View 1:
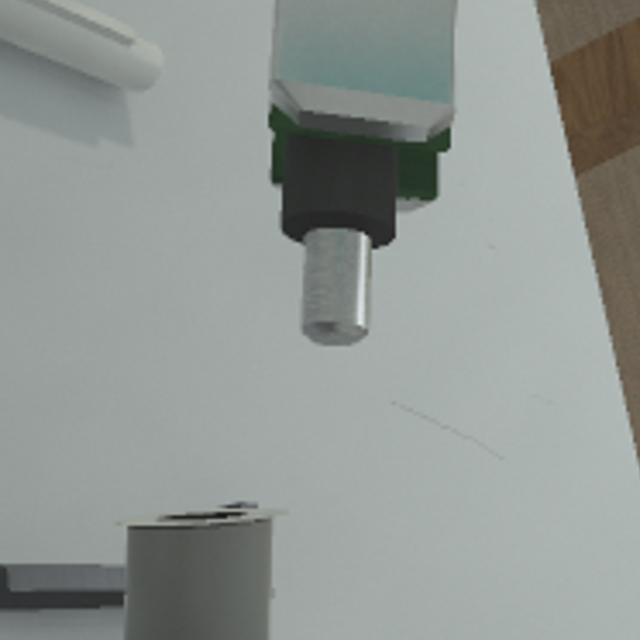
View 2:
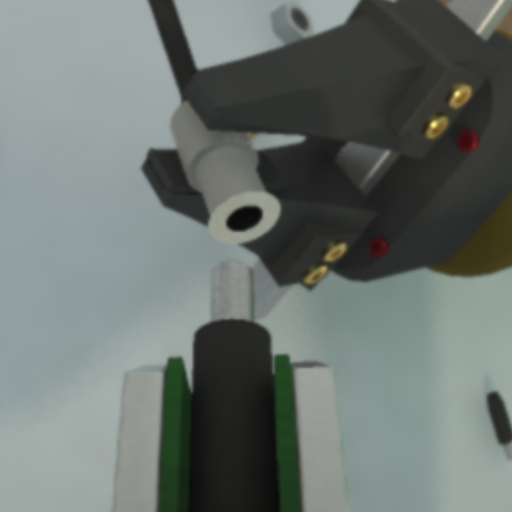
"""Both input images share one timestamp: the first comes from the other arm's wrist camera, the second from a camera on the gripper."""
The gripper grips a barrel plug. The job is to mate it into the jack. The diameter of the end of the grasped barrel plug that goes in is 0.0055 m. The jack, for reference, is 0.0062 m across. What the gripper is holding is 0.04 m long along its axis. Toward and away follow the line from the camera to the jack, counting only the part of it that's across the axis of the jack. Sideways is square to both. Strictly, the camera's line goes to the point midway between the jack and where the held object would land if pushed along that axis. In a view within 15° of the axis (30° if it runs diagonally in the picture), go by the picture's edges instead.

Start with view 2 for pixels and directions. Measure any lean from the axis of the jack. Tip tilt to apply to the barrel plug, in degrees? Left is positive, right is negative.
+16°
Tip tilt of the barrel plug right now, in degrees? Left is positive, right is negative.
-16°
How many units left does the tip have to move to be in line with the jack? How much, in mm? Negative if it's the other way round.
-4.4
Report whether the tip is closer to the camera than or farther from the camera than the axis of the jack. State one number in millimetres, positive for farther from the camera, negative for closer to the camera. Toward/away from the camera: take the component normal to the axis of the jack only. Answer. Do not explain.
-10.2
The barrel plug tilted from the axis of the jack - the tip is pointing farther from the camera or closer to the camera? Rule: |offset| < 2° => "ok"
farther
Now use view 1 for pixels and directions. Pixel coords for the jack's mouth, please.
[202, 516]
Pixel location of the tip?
[334, 339]
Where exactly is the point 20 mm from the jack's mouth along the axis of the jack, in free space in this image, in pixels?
[209, 276]
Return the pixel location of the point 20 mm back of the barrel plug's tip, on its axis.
[342, 148]
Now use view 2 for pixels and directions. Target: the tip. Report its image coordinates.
[232, 268]
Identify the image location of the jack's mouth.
[244, 218]
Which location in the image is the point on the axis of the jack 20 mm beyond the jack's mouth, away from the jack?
[288, 319]
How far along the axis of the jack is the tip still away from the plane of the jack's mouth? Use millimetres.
15.2 mm
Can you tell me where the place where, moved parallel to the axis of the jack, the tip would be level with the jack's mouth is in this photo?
[201, 189]
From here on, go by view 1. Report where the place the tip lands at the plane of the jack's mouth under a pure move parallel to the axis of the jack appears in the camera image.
[330, 503]
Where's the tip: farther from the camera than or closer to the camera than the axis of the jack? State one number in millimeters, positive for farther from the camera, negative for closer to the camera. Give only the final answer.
6.1
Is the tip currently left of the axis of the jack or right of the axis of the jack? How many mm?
right, 9.3 mm
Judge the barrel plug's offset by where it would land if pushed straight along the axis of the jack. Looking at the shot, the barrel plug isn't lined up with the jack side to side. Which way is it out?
Right
